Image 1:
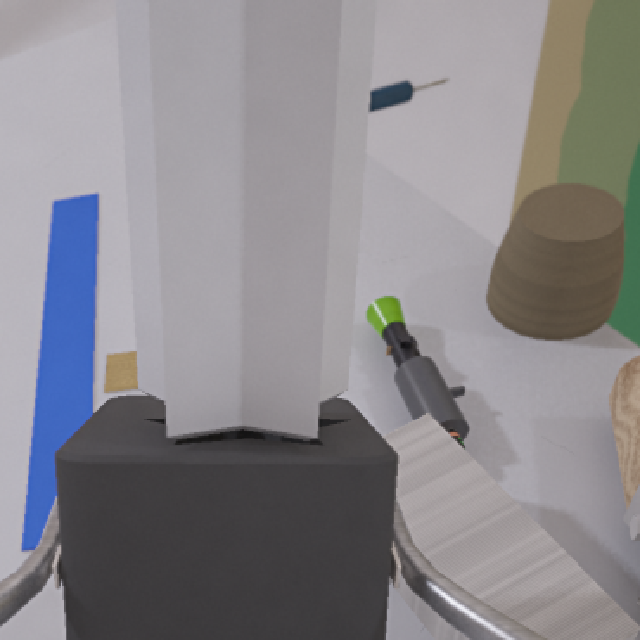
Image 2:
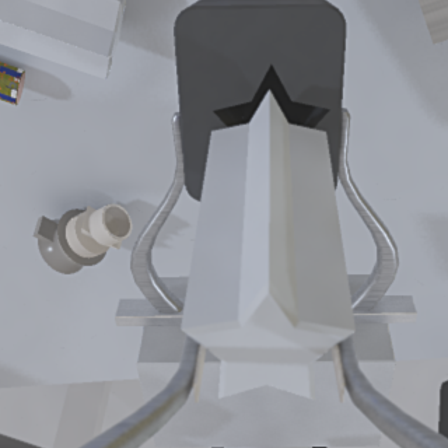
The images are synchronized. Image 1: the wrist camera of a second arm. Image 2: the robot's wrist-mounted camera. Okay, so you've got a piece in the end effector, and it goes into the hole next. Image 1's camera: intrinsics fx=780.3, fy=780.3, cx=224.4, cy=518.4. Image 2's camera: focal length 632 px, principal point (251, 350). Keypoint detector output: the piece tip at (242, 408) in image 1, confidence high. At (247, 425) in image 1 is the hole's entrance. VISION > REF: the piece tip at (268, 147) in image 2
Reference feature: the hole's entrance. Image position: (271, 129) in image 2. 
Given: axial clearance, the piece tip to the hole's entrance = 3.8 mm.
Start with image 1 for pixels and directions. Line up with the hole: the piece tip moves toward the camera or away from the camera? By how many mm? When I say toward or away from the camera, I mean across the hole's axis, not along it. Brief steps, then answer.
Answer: Image 1: tip at (242, 408), hole at (247, 425)
Image 2: tip at (268, 147), hole at (271, 129)
Let g be the gap along the axis, d the offset away from image 1's camera, and s the offset to the right in image 1
s ≈ -0.9 mm
In image 1 it looks 2.9 mm out along the axis: 0.98 g + 0.18 d = 2.9
In image 2 it looks 5.4 mm out along the axis: 0.22 g - 0.97 d + 0.04 s = 5.4
Solving: g = 3.8 mm, d = -4.7 mm
So: away, 4.7 mm

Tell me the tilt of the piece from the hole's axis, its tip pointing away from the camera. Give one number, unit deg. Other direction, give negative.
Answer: 11

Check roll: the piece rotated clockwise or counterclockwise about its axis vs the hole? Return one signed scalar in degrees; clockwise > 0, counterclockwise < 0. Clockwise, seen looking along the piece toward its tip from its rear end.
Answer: 1
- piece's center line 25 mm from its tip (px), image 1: (243, 252)
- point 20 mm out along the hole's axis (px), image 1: (248, 307)
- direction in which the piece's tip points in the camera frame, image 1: [0.00, 0.88, 0.48]
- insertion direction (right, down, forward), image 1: [0.00, 0.95, 0.30]
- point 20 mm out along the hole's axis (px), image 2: (271, 145)
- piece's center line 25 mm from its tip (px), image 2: (268, 185)
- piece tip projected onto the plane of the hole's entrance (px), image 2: (268, 144)
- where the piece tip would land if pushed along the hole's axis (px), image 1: (242, 430)

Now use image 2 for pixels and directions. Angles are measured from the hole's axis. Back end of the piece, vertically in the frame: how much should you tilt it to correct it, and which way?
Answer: 11°, up

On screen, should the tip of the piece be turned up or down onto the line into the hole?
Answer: down

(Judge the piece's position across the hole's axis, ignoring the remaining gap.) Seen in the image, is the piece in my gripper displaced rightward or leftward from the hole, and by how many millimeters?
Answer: Leftward, 0.9 mm

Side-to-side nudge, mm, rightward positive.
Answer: 0.9 mm
